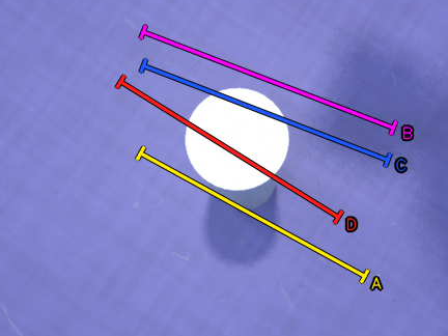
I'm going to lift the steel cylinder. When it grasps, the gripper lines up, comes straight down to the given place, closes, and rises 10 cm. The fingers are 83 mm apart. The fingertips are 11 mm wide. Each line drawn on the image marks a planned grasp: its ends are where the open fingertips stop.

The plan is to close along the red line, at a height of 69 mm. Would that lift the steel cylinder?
Yes
